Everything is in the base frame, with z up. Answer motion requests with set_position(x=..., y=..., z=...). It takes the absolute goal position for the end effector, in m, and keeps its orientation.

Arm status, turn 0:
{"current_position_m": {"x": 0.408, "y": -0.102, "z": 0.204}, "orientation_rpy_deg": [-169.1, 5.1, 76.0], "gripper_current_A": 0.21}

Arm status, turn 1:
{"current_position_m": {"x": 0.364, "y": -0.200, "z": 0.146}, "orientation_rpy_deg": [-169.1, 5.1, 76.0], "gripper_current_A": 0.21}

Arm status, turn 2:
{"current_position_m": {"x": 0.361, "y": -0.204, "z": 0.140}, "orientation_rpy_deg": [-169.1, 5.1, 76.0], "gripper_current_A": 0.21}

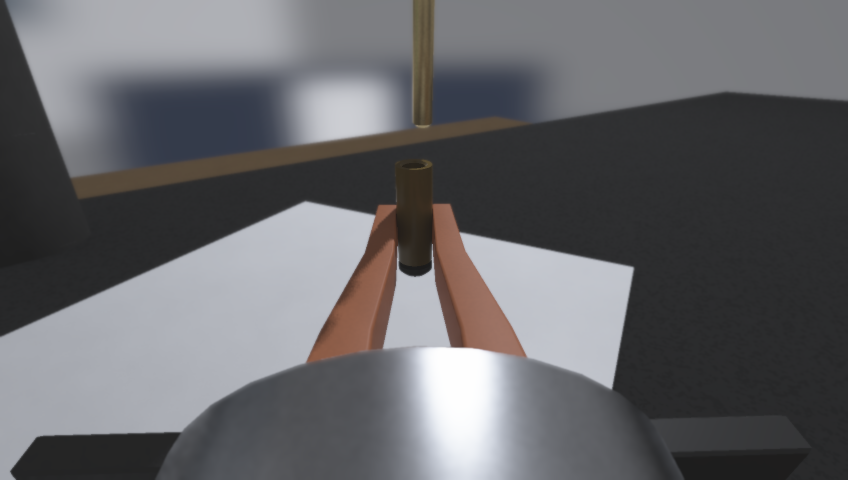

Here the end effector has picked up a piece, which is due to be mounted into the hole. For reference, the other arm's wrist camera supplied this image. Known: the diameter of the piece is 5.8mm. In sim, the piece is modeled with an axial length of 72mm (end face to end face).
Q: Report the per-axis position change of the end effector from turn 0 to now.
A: {"x": -0.047, "y": -0.102, "z": -0.064}
